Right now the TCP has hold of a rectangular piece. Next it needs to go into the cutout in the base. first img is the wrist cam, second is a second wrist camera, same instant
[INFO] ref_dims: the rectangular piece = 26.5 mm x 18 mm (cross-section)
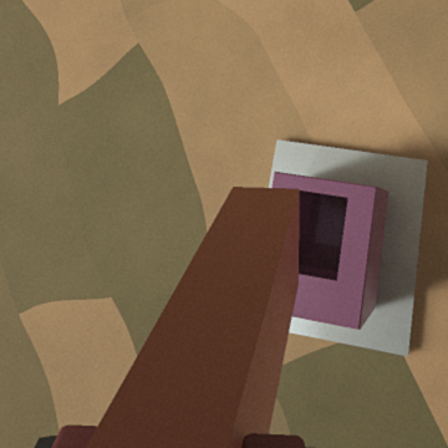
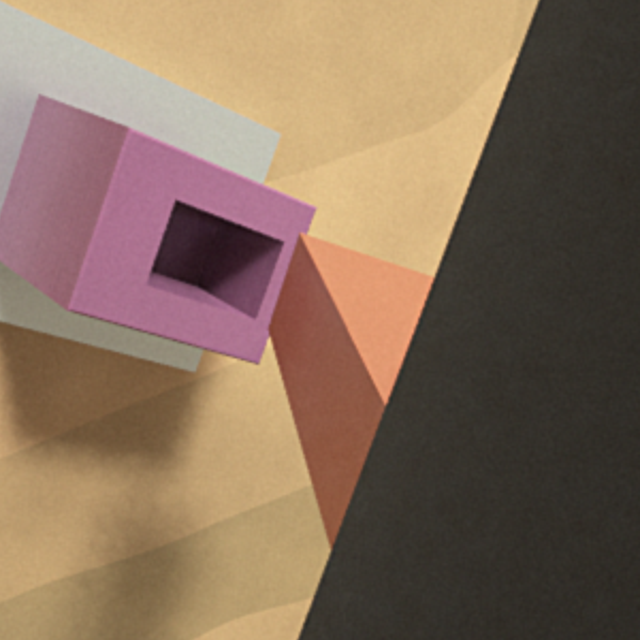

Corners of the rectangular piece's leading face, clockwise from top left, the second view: (299, 232), (440, 279), (406, 369), (267, 328)
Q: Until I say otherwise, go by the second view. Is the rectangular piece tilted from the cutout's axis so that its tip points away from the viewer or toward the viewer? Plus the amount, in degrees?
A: 21° away
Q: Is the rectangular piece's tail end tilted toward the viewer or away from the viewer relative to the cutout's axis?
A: Toward
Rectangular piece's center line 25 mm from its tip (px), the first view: (249, 283)
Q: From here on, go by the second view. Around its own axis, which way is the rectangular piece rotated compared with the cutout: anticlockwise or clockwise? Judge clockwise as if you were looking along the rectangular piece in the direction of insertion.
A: Anticlockwise
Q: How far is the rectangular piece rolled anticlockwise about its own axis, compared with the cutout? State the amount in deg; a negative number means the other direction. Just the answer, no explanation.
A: +5
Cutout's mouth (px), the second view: (217, 262)
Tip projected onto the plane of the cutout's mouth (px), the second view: (226, 242)
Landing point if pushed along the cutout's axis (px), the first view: (303, 230)
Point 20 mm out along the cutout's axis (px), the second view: (263, 286)
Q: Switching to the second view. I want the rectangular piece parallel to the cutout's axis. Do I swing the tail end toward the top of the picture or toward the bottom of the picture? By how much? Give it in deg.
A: 11° up
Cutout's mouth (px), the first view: (316, 234)
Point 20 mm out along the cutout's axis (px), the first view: (304, 236)
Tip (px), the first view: (265, 235)
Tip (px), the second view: (355, 303)
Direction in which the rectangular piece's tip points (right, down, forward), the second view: [-0.25, -0.42, 0.87]
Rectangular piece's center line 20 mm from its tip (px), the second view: (374, 339)
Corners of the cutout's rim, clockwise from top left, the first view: (297, 189), (348, 197), (336, 281), (284, 271)
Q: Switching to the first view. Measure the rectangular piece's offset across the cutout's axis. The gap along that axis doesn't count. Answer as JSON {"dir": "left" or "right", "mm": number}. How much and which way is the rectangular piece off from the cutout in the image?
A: {"dir": "left", "mm": 4.5}
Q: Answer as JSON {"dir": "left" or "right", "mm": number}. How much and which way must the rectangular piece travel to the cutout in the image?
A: {"dir": "right", "mm": 4.5}
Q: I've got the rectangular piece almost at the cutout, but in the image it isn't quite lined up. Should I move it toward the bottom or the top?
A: bottom
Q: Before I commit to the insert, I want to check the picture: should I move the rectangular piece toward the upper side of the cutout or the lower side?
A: Move it toward the lower side in the picture.
